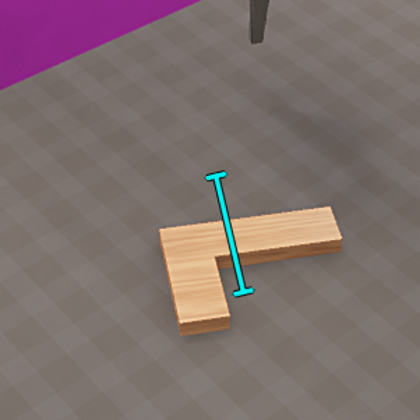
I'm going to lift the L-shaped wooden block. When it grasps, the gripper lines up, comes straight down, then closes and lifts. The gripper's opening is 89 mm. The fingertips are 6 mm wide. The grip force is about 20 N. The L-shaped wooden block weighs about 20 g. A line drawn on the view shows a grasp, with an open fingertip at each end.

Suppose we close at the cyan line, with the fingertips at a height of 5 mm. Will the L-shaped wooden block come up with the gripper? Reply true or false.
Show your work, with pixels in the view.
Open fingertips: (215, 176) and (243, 292)
Way in: clear.
The fingers overlap it by 5 mm from their tips.
Width at the pads: 24 mm
Once gripped, the pads press on it head-on.
Weight: about 20 g
Center of mass: (234, 256), 11 mm horizontally from the middle of where it's gripped
The pads can hold that.
Answer: true
